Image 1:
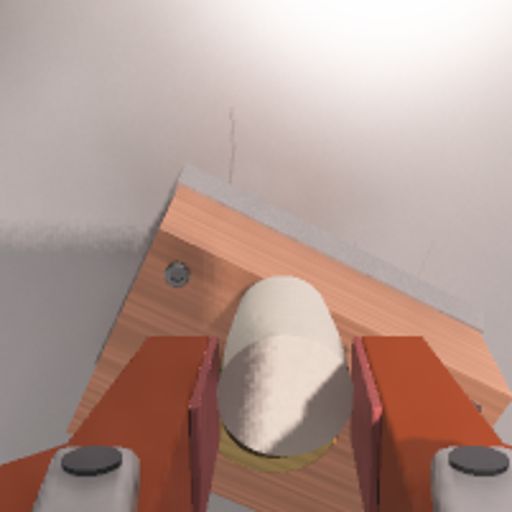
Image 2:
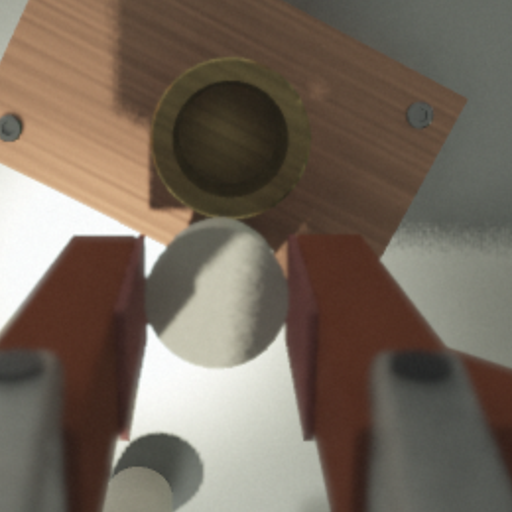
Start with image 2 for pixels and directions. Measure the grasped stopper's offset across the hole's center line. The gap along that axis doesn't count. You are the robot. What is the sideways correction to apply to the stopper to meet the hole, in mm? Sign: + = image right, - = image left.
+1.6 mm

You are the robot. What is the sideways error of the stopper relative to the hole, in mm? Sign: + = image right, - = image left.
-1.6 mm

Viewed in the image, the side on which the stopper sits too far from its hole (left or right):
Left

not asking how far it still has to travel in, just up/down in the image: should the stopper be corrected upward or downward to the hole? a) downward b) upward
b

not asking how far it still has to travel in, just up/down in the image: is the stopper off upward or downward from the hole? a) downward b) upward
a

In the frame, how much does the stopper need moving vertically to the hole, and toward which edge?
18.3 mm, toward the top edge
